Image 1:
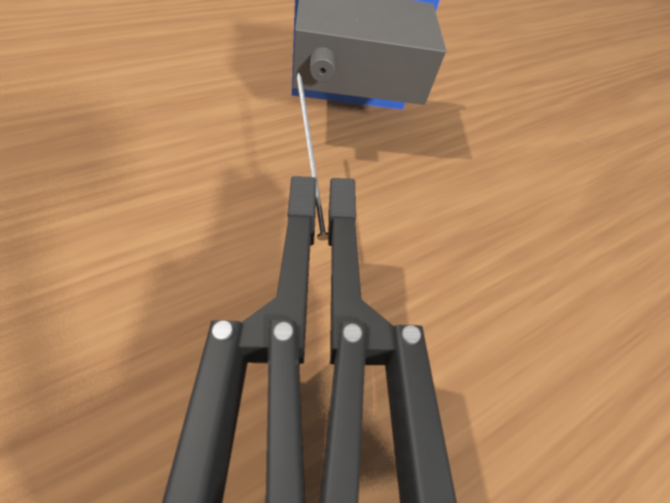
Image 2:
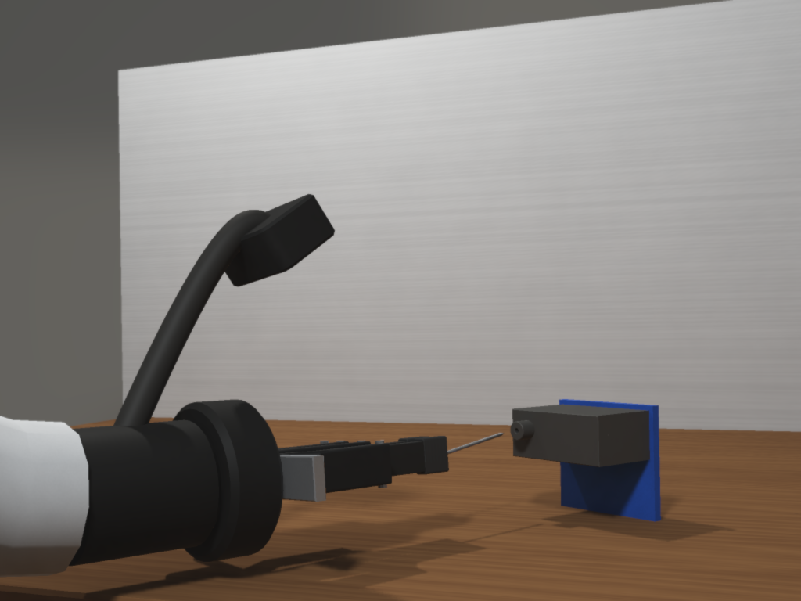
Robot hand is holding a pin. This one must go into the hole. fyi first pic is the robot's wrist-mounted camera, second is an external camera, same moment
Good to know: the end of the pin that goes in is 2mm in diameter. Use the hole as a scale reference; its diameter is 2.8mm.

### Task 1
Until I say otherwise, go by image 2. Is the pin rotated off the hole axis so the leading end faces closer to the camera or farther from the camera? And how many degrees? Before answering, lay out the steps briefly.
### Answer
Leading end at [503, 433]
50 mm back along its center line: [449, 451]
If it were straight, that would be at [437, 440]
The difference has a component of 9.2 px closer to the camera
At about 1.19 px/mm, that's 9.2 / 1.19 = 7.7 mm
Its back end leans asin(7.7 / 50) = 9° that way, so its leading end points farther from the camera
Answer: 9 degrees farther

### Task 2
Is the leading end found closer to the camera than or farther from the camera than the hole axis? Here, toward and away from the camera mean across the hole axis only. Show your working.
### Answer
Image 2: leading end at [503, 433], hole at [516, 430]
Image 1: leading end at [298, 73], hole at [322, 71]
Let g be the gap along the axis, d the offset away from image 2's camera, and s the offset downward in image 2
s ≈ 0.6 mm
In image 2 it looks 7.4 mm out along the axis: 0.72 g + 0.7 d = 7.4
In image 1 it looks -10.3 mm across the axis (right is positive): -1.0 d + 0.09 s = -10.3
Solving: g = 0.2 mm, d = 10.4 mm
Answer: Farther

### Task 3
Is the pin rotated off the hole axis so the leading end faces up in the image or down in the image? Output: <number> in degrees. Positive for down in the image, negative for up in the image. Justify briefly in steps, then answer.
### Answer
Leading end at [503, 433]
50 mm back along its center line: [449, 451]
If it were straight, that would be at [437, 440]
The difference has a component of 12.5 px down in the image
At about 1.85 px/mm, that's 12.5 / 1.85 = 6.8 mm
Its back end leans asin(6.8 / 50) = 8° that way, so its leading end points up in the image
Answer: -8
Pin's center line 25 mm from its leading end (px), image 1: [305, 116]
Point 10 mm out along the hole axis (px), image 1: [321, 85]
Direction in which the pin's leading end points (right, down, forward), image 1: [-0.15, -0.90, 0.41]
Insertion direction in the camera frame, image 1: [0.00, -0.85, 0.53]
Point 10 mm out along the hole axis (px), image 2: [503, 432]
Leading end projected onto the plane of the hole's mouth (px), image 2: [504, 433]
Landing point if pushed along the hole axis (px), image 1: [298, 72]
